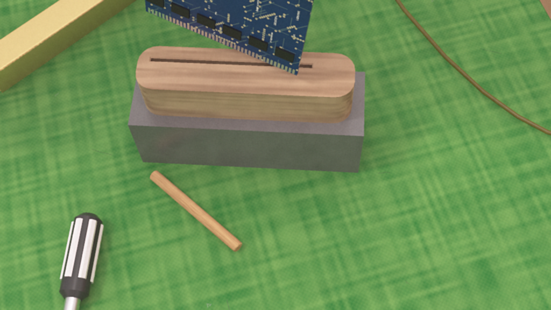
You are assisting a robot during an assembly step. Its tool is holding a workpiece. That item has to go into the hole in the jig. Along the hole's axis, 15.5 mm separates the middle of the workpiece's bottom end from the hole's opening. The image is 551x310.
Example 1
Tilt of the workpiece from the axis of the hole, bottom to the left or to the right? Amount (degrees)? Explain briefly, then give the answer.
Bottom at (221, 42)
30 mm back along its center line: (223, 3)
If it were straight, that would be at (215, 3)
The difference has a component of 8.3 px to the right
At about 2.14 px/mm, that's 8.3 / 2.14 = 3.9 mm
Its back end leans asin(3.9 / 30) = 7° that way, so its bottom points to the left
=> 7 degrees left
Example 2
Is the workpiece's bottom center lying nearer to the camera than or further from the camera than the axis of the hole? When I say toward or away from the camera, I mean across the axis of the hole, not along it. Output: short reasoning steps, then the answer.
Bottom at (221, 42), hole at (230, 62)
Gap along the axis ≈ 15.5 mm
Pushed straight in, it lands at (223, 59)
Its miss has a component of 3.5 px further from the camera
Scale that way ≈ 1.59 px/mm
Offset = 3.5 / 1.59 = 2.2 mm
=> Further
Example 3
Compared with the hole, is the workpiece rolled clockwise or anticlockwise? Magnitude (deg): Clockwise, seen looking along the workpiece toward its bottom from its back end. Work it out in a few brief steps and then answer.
Across its bottom, its midline runs from (150, 11) to (293, 73)
Matched to the hole, that would run from (141, 32) to (300, 51)
So it's rolled about 20° clockwise
=> 20 degrees clockwise
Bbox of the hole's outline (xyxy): [153, 57, 309, 67]
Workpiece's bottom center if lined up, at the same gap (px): (228, 44)
